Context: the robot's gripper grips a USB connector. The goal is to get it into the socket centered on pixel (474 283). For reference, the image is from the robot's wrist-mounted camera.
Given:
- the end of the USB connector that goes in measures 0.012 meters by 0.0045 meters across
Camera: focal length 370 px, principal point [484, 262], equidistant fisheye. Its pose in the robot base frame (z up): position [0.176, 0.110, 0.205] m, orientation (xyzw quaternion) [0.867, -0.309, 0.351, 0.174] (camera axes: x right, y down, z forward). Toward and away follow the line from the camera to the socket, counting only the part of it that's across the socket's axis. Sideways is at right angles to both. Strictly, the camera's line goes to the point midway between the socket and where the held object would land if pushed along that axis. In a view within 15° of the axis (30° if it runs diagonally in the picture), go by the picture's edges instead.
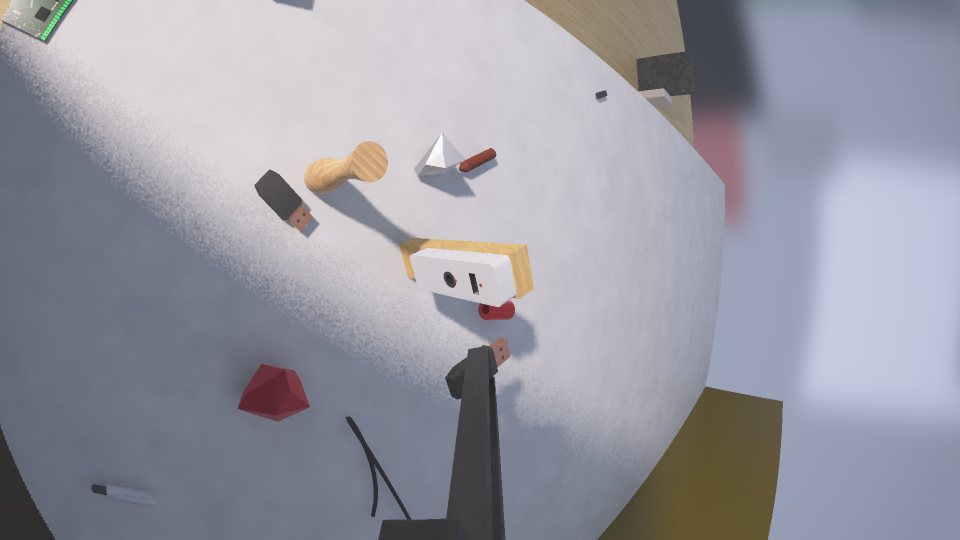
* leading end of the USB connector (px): [505, 346]
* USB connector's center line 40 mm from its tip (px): [452, 388]
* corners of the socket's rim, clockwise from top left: [468, 272], [474, 273], [479, 295], [473, 293]
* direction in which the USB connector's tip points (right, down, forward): [0.67, -0.37, 0.64]
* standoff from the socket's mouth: 2.4 mm
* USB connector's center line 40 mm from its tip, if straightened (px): [452, 387]
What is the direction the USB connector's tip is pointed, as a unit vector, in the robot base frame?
[0.94, -0.34, 0.00]
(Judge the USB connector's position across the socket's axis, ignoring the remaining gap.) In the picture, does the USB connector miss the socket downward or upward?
It misses downward in the picture.
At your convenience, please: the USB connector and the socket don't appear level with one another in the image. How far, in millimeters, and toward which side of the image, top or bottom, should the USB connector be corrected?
Toward the top, 37.6 mm
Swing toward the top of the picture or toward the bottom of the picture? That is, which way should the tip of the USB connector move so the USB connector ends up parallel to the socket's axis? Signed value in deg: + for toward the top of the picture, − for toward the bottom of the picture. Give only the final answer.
0
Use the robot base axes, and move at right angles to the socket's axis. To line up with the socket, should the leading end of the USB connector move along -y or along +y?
+y
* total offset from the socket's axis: 38.0 mm
